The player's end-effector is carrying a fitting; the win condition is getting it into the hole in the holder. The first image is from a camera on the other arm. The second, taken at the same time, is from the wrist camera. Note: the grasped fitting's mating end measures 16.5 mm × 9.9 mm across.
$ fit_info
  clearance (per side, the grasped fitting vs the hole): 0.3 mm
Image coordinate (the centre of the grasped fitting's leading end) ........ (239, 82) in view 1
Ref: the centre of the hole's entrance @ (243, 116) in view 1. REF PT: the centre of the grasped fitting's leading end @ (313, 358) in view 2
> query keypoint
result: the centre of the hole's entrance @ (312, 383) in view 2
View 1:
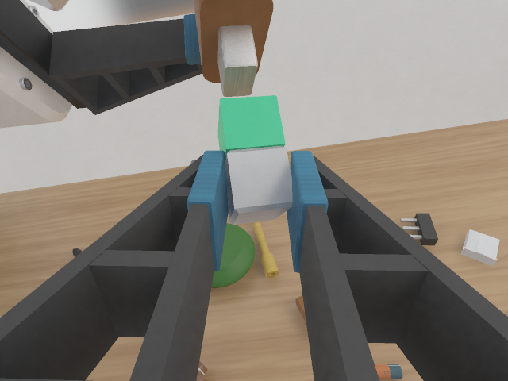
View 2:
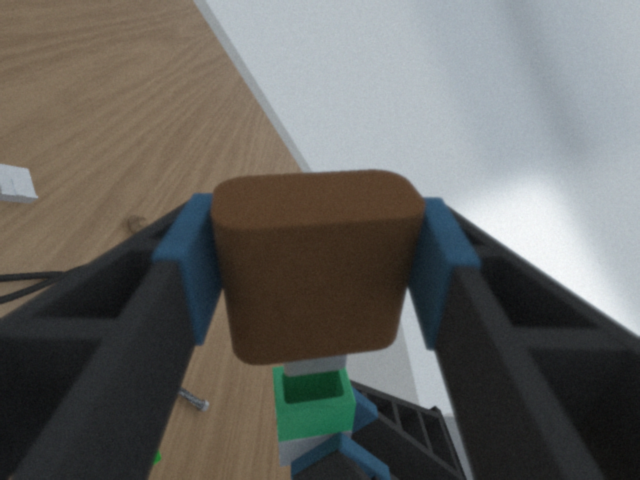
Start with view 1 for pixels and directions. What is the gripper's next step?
It's lined up and straight, so guide it straight in.
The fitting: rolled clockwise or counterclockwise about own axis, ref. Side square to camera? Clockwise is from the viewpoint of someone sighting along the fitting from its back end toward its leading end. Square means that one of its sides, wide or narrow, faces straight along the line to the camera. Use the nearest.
Counterclockwise
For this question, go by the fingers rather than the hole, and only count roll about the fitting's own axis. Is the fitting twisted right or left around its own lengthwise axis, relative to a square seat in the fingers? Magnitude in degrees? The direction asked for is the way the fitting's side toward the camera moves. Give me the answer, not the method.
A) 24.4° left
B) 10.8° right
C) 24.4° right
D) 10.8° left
B
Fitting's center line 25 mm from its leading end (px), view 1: (229, 15)
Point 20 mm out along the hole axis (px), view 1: (235, 58)
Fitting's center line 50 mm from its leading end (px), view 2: (318, 196)
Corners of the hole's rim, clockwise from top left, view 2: (281, 372), (337, 364), (345, 396), (284, 404)
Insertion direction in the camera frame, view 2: [-0.02, 0.82, 0.58]
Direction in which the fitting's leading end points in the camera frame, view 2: [-0.02, 0.82, 0.58]
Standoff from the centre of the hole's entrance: 11.5 mm
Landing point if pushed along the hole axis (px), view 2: (312, 383)
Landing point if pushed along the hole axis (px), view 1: (244, 116)
